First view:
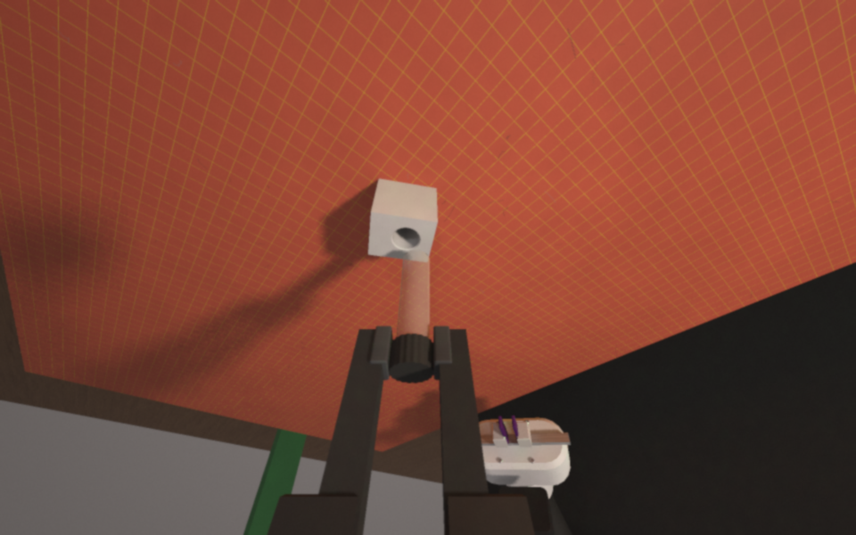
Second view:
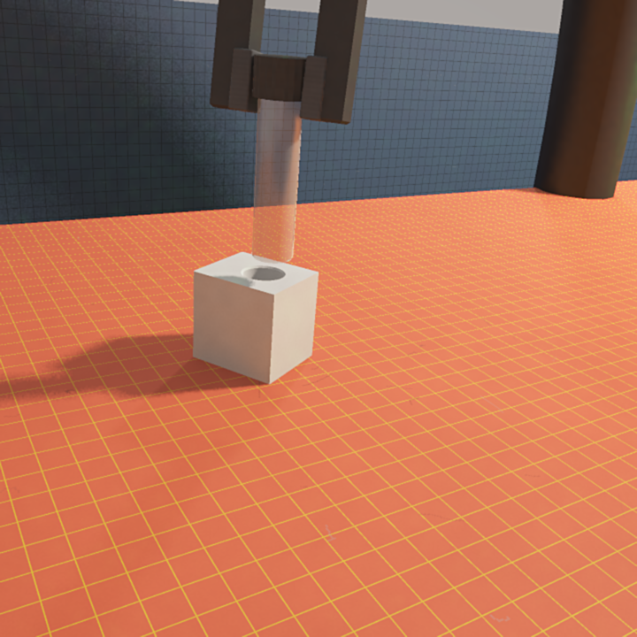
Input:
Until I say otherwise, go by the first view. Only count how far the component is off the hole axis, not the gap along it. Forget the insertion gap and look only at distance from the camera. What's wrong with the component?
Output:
Too far from the camera.
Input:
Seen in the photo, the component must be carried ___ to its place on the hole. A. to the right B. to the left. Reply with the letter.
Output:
B
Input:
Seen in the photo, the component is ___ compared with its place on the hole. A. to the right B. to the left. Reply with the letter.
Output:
A
